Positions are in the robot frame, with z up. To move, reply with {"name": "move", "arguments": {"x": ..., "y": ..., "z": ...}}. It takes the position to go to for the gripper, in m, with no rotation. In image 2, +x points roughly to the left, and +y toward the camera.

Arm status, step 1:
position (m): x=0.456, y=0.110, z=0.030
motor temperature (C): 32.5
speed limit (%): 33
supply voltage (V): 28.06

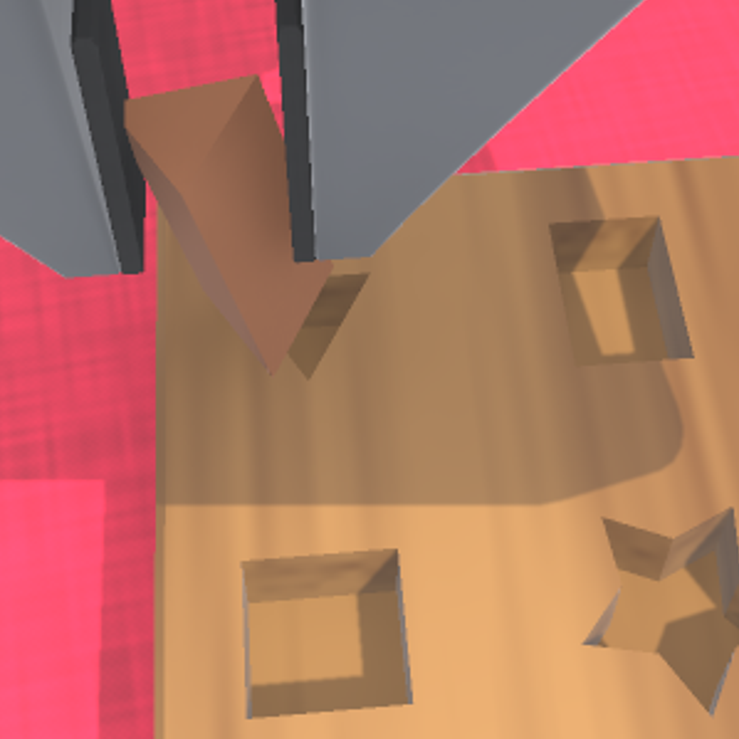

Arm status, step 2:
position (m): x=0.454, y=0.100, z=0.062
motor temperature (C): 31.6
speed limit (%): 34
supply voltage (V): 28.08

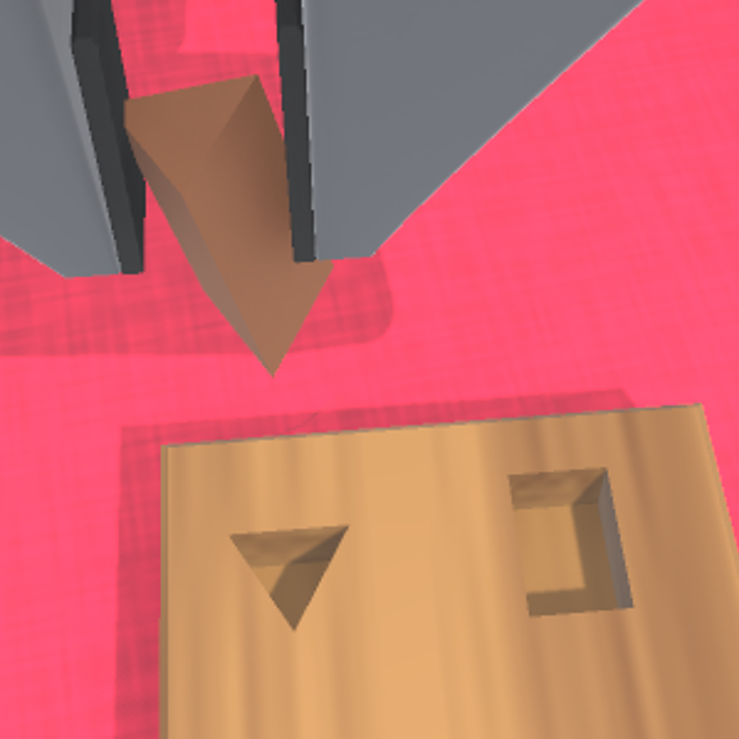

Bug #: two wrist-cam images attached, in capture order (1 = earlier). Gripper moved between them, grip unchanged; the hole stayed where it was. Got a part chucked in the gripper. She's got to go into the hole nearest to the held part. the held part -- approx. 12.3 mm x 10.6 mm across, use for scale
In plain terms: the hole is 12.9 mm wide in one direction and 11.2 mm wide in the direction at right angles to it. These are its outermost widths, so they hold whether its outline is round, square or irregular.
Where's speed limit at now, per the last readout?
34%
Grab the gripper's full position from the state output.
x=0.454, y=0.100, z=0.062
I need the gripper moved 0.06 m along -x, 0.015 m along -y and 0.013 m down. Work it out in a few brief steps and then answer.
Now at x=0.454, y=0.100, z=0.062
Move by x=-0.060, y=-0.015, z=-0.013
x: 0.454 - 0.060 = 0.394
y: 0.100 - 0.015 = 0.085
z: 0.062 - 0.013 = 0.049
So: {"name": "move", "arguments": {"x": 0.394, "y": 0.085, "z": 0.049}}
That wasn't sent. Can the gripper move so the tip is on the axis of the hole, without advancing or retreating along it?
{"name": "move", "arguments": {"x": 0.453, "y": 0.108, "z": 0.062}}
